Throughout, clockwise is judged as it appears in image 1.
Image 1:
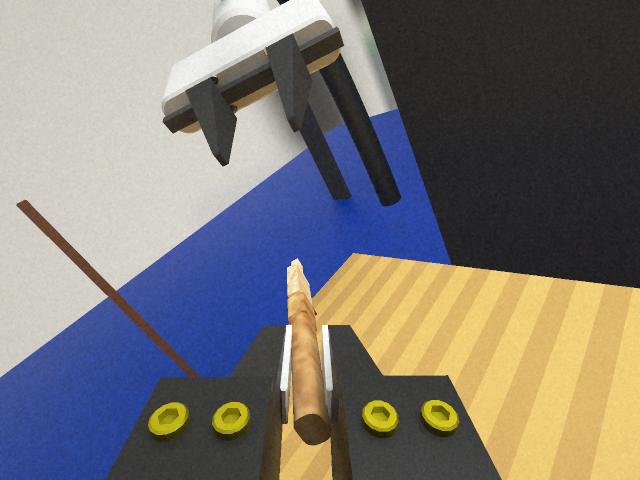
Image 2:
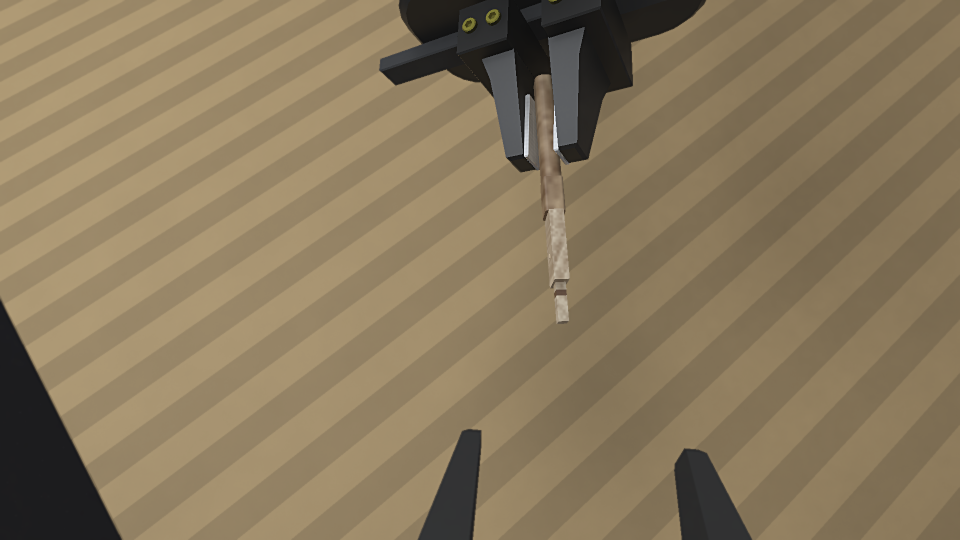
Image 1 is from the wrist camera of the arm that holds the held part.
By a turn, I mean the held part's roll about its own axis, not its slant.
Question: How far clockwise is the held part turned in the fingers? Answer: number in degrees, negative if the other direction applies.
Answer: -27.8
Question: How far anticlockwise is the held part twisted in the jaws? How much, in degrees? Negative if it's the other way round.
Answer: 27.8
